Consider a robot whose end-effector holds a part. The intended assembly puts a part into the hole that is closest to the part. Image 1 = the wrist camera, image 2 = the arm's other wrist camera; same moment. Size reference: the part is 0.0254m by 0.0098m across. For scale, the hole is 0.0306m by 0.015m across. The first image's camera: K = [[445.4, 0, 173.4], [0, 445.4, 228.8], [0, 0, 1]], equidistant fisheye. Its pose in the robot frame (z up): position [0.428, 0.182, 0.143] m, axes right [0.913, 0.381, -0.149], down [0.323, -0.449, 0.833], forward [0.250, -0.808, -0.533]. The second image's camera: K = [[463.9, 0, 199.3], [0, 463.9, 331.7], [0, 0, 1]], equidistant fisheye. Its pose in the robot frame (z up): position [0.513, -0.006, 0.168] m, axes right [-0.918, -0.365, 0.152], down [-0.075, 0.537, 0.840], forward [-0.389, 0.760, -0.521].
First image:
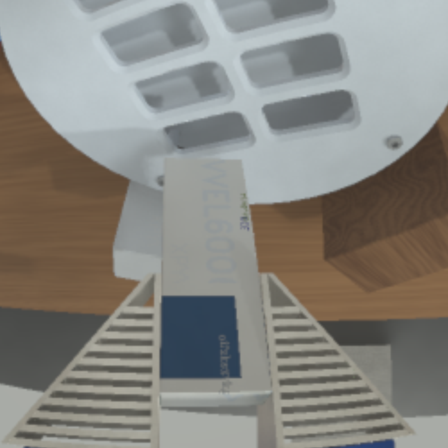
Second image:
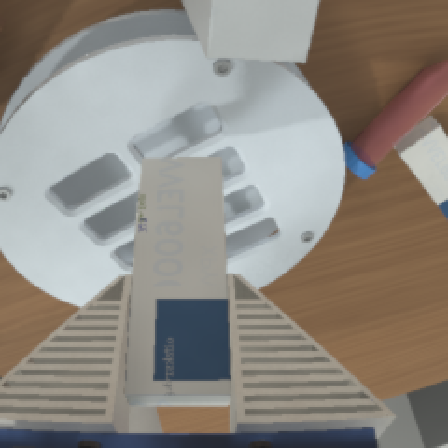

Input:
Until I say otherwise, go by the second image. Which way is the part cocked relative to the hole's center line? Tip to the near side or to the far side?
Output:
near side
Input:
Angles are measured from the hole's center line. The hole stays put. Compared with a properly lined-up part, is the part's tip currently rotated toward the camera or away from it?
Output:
The tip is rotated 6° toward the camera.
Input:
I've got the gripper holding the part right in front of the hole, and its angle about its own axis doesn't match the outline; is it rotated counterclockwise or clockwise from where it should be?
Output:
It's rotated 26° clockwise from where it should be.
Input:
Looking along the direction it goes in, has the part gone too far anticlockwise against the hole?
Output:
No
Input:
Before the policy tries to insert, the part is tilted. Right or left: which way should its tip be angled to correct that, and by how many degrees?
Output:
Left, 9 degrees
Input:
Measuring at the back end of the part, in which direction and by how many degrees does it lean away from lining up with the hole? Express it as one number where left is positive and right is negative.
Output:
+9°
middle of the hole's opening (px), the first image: [205, 137]
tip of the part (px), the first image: [202, 169]
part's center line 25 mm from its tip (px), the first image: [206, 226]
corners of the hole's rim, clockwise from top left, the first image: [158, 131], [239, 113], [253, 143], [175, 158]
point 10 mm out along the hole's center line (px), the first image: [202, 158]
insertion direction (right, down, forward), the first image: [0.15, -0.83, 0.53]
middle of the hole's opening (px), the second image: [177, 138]
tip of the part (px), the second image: [182, 167]
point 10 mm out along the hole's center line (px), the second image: [181, 154]
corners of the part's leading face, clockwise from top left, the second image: [141, 157], [221, 156], [220, 177], [144, 178]
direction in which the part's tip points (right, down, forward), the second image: [-0.01, -0.91, 0.41]
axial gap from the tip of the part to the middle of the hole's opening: 15.8 mm
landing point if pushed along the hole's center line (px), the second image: [176, 140]
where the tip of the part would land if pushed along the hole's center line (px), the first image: [207, 135]
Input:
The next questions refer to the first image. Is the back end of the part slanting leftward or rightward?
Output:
It slants rightward.
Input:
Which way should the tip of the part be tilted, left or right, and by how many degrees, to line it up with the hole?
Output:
Right, 8 degrees
